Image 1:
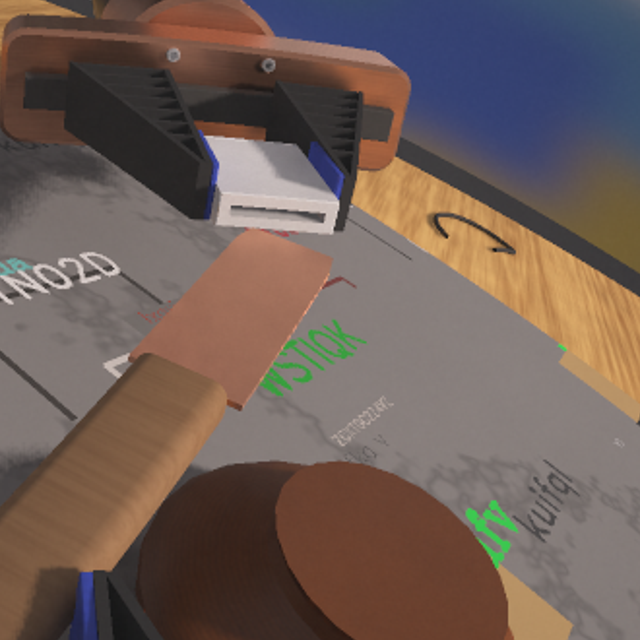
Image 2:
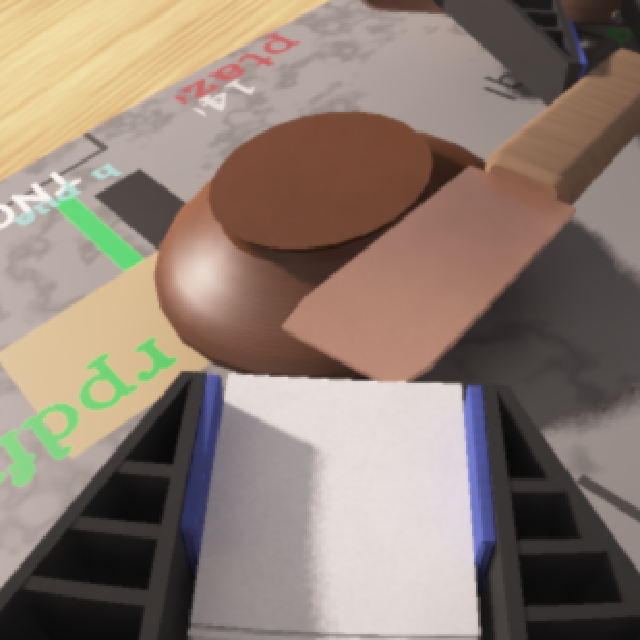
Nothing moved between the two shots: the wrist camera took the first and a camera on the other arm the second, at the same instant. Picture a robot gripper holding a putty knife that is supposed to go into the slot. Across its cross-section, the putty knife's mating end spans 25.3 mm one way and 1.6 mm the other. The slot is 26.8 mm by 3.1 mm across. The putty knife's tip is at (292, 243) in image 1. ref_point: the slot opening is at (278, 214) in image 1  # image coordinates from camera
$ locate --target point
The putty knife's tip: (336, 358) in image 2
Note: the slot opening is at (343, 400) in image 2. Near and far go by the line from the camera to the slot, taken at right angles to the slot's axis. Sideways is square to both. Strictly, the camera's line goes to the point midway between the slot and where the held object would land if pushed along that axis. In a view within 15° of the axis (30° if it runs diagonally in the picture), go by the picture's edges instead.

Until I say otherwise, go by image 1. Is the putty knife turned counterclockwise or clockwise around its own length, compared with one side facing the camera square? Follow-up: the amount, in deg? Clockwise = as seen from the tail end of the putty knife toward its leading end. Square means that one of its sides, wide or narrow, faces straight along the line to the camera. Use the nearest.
Counterclockwise, 20.1°

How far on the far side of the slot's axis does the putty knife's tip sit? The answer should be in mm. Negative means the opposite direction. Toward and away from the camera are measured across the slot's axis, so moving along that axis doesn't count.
3.0

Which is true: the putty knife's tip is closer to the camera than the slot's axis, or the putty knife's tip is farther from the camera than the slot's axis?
Farther

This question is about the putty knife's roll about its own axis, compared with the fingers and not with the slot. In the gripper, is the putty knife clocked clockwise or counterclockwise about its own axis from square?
Counterclockwise

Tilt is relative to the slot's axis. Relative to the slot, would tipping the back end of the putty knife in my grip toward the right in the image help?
Yes
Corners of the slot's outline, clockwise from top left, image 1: (231, 205), (326, 213), (323, 223), (229, 215)
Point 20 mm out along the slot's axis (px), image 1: (299, 250)
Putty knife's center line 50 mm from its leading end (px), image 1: (215, 343)
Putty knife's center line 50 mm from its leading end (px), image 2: (487, 221)
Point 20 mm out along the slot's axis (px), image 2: (347, 306)
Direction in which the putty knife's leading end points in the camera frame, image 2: [-0.56, 0.37, -0.74]
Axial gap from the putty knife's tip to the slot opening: 10.9 mm
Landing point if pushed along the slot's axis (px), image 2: (334, 411)
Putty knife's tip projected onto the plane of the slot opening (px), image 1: (281, 224)
